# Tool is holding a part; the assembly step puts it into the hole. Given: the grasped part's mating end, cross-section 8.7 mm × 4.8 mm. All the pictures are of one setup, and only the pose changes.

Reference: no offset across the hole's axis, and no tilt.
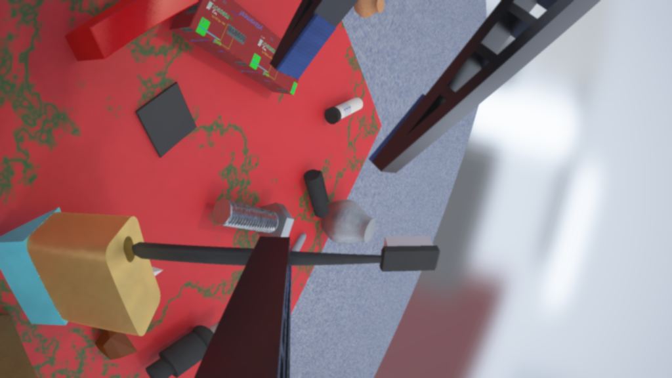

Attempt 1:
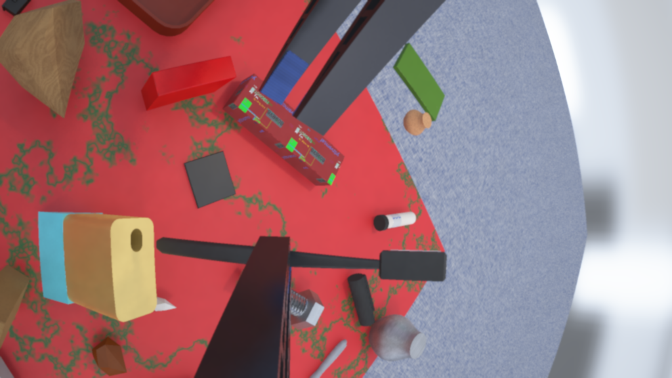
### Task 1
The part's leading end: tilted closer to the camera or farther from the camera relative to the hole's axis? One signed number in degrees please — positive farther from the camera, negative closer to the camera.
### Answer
0
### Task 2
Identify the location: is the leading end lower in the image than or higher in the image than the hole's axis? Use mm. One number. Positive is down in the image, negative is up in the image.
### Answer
+0.7
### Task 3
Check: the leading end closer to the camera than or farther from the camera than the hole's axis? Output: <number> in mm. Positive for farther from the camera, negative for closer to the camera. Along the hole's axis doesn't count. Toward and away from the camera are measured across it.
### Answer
-1.9
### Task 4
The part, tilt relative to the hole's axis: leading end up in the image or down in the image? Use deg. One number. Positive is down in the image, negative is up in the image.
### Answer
0
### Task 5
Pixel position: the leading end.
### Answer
(158,244)
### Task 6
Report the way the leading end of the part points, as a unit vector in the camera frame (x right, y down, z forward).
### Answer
[-0.96, 0.00, 0.27]

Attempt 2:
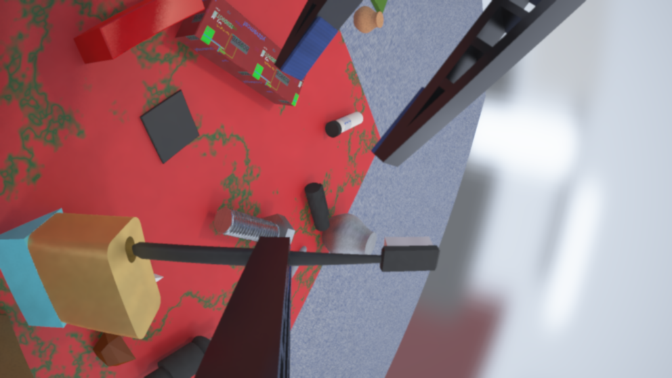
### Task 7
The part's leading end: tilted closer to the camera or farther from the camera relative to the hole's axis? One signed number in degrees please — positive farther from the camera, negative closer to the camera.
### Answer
0
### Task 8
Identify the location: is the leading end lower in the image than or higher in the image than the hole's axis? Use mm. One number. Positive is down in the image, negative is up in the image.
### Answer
-0.1
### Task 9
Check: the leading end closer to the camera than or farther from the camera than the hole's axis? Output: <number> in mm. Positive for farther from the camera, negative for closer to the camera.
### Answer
+0.2
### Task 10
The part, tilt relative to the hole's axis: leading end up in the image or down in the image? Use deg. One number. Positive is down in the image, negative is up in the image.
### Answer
0
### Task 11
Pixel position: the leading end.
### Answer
(133,249)
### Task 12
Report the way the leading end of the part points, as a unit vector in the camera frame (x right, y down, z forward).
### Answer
[-1.00, -0.02, -0.04]

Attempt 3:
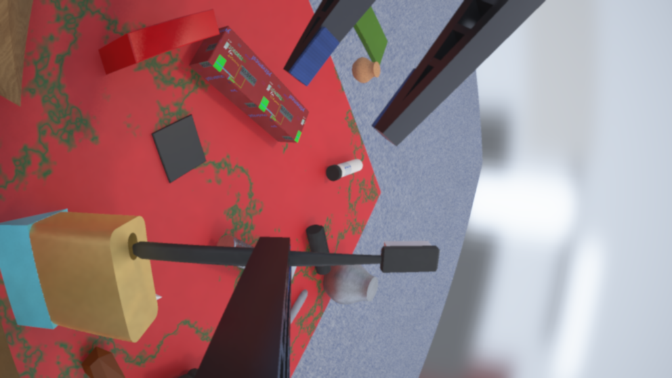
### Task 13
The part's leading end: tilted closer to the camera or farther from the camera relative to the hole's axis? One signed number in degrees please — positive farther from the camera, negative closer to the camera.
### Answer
0
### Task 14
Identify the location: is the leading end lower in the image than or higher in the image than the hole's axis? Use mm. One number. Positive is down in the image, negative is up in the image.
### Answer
+1.4
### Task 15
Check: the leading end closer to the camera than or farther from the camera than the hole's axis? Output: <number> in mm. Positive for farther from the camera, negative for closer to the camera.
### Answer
+0.6
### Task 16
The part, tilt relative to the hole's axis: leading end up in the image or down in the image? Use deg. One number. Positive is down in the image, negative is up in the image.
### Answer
0
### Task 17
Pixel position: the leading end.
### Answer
(134,249)
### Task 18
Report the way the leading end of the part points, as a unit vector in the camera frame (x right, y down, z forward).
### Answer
[-1.00, -0.02, -0.04]

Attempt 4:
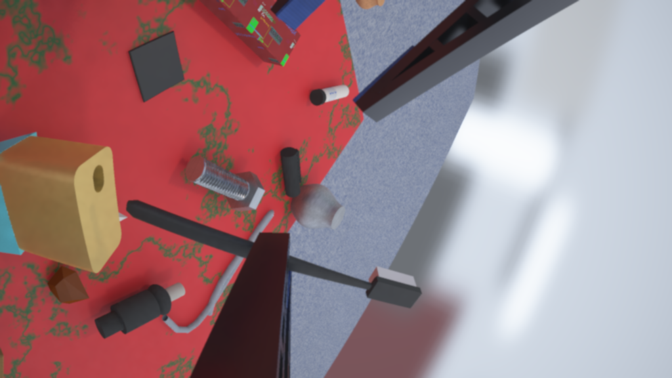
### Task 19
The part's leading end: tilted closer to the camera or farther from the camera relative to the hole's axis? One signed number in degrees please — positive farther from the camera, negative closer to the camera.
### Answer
-7
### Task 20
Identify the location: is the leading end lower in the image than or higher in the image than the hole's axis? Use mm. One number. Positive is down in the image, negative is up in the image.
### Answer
+9.2
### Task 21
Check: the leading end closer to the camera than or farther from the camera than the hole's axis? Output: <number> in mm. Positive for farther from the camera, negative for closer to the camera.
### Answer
-5.5
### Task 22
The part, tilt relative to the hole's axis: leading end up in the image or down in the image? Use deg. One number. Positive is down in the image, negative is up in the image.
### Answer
-10
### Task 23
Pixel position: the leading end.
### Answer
(127,205)
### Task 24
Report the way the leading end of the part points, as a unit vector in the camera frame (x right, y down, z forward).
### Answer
[-0.92, -0.33, -0.22]

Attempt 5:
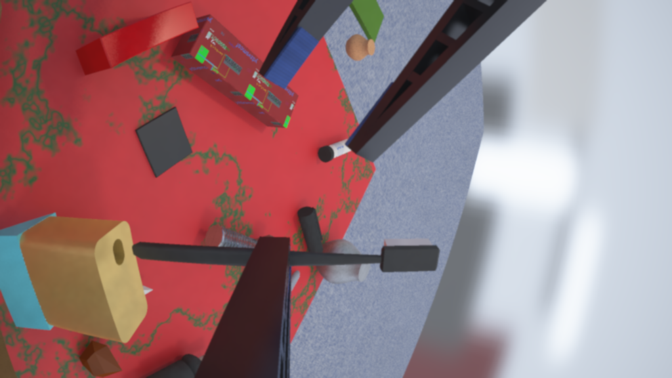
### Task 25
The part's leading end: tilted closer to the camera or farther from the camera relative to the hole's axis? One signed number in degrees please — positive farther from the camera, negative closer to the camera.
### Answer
0
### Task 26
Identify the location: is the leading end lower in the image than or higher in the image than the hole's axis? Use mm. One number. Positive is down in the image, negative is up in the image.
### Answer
-1.7
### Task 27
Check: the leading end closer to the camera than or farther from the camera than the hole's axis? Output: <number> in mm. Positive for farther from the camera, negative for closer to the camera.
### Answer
-0.7
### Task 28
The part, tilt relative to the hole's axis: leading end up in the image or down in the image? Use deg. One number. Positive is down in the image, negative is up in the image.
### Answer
0
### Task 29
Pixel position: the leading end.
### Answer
(133,249)
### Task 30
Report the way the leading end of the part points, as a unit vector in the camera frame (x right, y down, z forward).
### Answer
[-1.00, -0.02, -0.04]

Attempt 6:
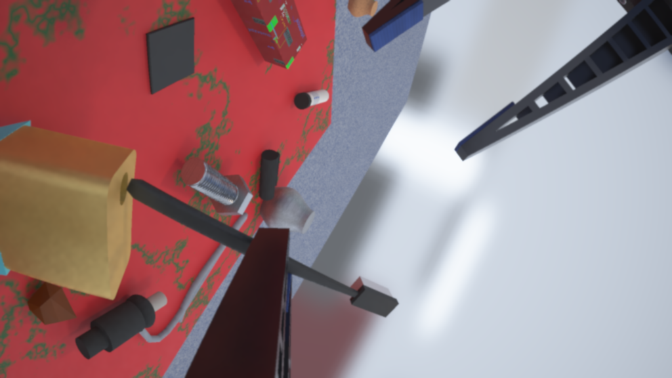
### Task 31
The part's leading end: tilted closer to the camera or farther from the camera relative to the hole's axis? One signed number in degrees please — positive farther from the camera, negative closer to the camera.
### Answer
-9
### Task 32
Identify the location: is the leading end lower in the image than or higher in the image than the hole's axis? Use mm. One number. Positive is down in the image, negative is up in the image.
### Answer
-2.2
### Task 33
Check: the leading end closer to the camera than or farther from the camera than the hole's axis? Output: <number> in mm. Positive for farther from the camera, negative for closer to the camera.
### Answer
+2.6
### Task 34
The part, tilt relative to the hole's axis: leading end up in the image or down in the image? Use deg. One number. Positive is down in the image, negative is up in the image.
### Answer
-16
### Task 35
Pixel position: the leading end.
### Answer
(128,184)
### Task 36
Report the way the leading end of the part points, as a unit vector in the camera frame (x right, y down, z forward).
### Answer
[-0.78, -0.47, -0.42]

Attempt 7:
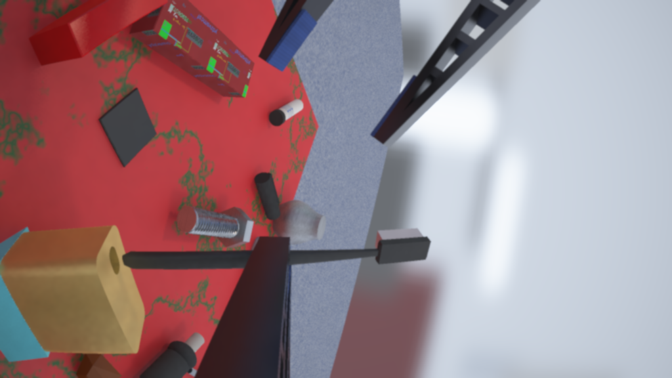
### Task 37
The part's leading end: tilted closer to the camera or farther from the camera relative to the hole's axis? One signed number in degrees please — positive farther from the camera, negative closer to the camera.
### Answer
+2
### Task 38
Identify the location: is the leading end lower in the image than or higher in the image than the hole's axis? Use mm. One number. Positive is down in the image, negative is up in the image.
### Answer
0.0
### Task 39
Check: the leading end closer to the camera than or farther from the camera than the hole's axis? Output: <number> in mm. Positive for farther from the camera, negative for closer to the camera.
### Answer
-0.1
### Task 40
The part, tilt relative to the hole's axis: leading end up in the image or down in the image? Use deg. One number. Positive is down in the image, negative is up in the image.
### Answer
-4
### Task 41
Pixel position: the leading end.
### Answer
(123,260)
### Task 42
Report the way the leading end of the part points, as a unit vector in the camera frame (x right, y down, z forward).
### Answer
[-0.98, 0.02, -0.22]
